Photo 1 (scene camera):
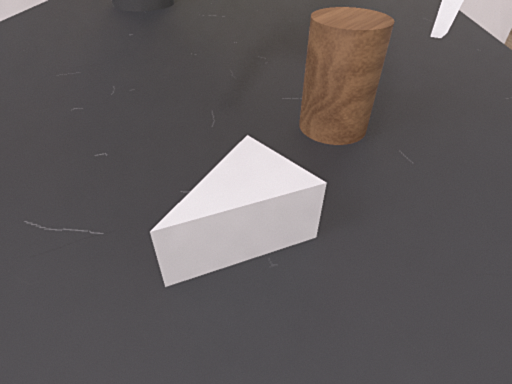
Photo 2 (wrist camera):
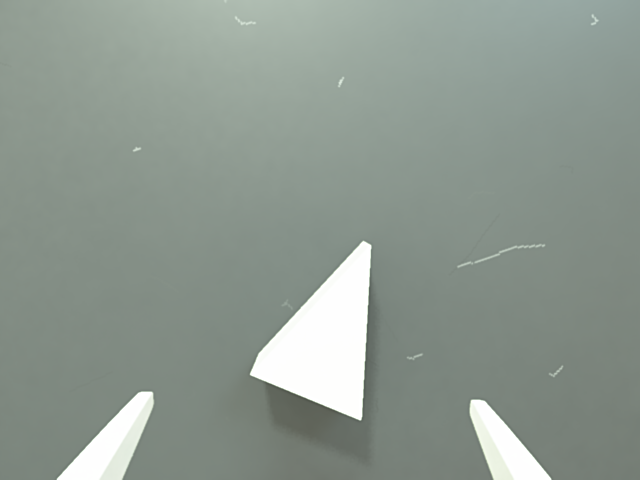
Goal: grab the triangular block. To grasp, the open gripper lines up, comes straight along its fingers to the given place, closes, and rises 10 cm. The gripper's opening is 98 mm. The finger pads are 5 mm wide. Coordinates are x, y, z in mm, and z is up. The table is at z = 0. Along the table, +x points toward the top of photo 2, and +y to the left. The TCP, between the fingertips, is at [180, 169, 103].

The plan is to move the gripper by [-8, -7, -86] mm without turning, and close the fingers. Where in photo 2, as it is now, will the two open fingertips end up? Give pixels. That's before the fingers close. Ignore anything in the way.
[222, 353] and [432, 358]

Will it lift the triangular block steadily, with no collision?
Yes.
